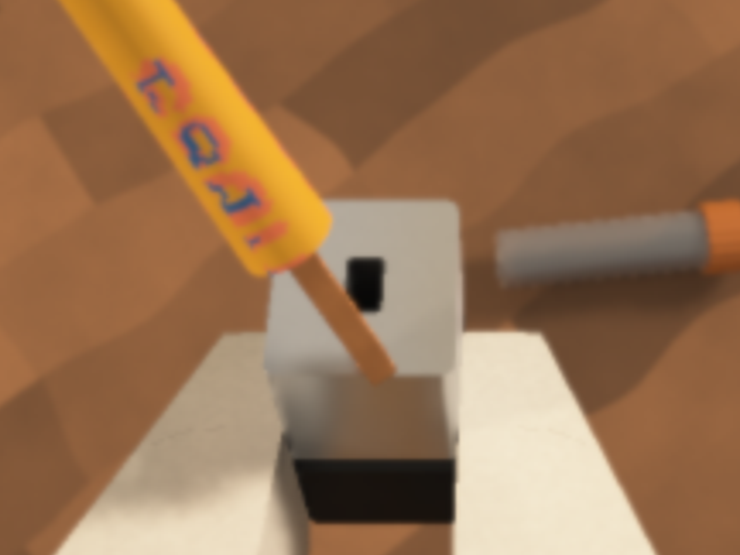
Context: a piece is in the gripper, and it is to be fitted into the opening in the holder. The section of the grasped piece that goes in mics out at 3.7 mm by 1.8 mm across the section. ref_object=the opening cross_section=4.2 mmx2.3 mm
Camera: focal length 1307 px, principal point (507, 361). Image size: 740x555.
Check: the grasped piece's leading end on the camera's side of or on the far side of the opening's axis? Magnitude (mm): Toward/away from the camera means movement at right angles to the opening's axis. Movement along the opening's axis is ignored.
7.2 mm to the camera's side
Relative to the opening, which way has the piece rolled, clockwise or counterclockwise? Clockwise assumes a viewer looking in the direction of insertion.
Counterclockwise
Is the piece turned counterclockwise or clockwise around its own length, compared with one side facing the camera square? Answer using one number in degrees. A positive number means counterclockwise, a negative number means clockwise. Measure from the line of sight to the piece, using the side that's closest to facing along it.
-3.1
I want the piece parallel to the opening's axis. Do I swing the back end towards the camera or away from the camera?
Towards
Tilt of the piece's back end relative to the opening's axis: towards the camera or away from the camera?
Away
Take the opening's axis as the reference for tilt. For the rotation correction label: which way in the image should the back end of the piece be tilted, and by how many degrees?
Right, 22.4°
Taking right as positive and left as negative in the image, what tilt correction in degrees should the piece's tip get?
-22.4°
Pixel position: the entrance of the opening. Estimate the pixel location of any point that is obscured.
(364, 284)
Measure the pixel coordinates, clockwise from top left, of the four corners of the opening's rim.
(348, 258), (383, 258), (380, 311), (344, 311)
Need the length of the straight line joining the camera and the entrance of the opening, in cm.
8.7 cm
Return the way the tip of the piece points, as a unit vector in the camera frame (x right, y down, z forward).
[0.45, 0.70, 0.56]
